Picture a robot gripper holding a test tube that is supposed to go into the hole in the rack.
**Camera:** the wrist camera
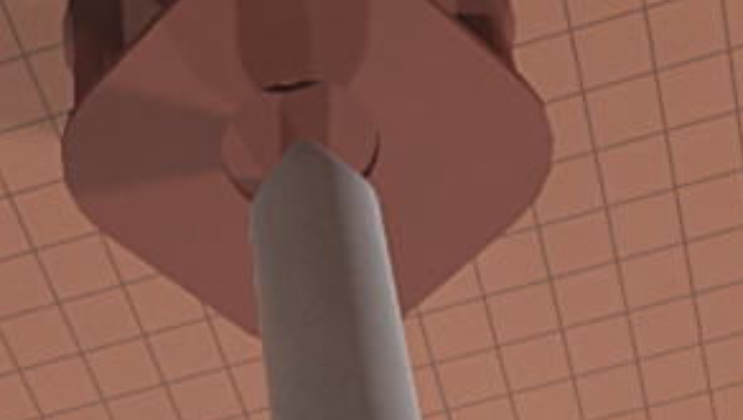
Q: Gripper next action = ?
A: It's lined up and straight, so push it straight in.
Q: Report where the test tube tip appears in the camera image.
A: [303, 151]
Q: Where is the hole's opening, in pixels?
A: [300, 149]
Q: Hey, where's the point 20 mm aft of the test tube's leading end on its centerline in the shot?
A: [324, 289]
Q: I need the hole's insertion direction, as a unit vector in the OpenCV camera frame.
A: [-0.05, -0.69, 0.72]
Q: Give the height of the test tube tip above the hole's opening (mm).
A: 1 mm
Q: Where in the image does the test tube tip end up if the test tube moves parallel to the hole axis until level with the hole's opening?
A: [302, 145]
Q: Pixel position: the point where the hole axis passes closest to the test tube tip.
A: [301, 155]
